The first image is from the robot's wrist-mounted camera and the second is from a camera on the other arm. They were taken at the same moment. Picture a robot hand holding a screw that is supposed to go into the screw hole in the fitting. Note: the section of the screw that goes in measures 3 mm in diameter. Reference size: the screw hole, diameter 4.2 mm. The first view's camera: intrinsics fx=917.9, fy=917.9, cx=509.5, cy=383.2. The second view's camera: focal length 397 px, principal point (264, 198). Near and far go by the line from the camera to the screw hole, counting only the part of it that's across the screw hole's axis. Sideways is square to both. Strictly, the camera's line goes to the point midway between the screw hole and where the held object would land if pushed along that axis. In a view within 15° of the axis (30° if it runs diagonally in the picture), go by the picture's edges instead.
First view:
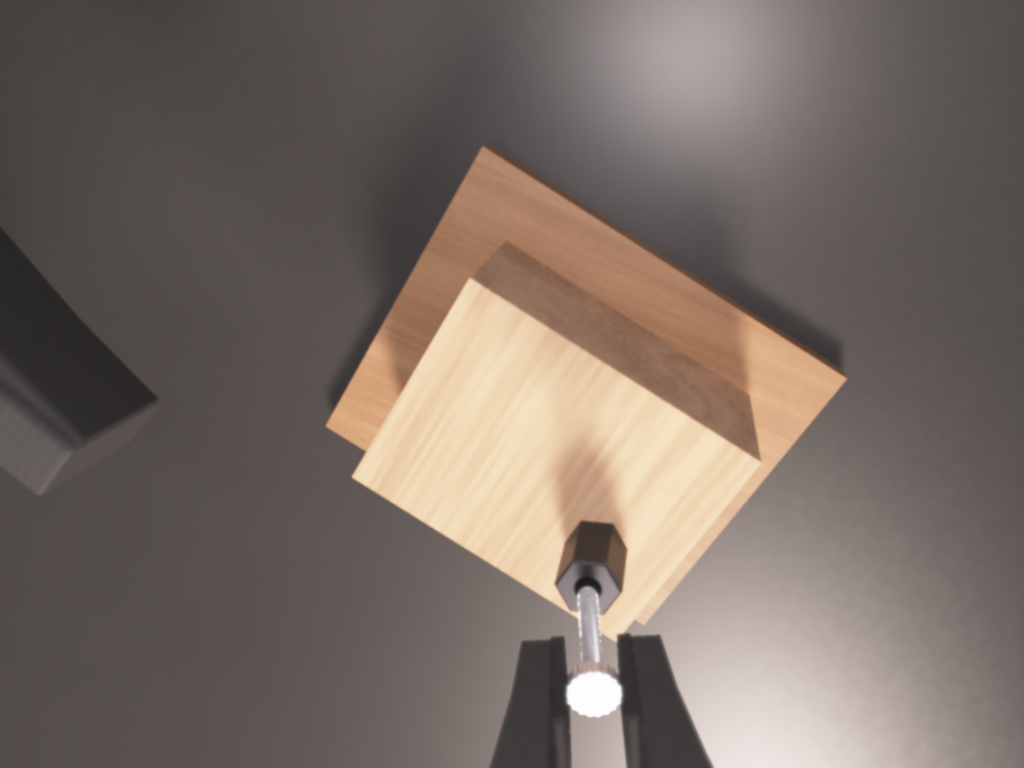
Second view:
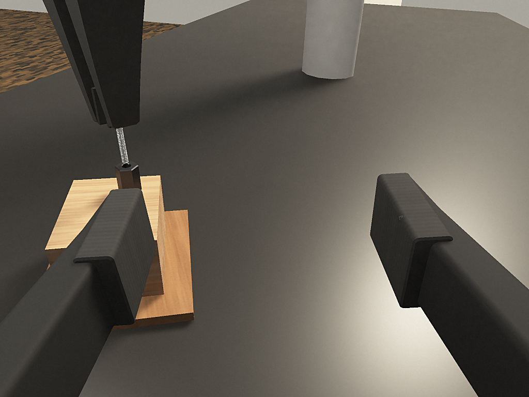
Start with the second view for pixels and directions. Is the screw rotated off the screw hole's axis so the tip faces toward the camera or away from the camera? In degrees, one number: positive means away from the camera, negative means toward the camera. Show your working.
Tip at (125, 162)
10 mm back along its center line: (121, 141)
If it were straight, that would be at (122, 142)
The difference has a component of 1.3 px away from the camera
At about 0.89 px/mm, that's 1.3 / 0.89 = 1.5 mm
Its tail end leans asin(1.5 / 10) = 9° that way, so its tip points toward the camera
Final answer: -9
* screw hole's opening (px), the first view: (587, 589)
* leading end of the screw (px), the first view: (587, 594)
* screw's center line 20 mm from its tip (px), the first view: (593, 681)
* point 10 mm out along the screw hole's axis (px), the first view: (580, 626)
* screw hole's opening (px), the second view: (126, 165)
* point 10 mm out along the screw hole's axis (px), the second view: (123, 146)
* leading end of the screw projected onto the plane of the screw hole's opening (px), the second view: (126, 165)
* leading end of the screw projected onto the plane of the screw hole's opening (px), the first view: (588, 588)
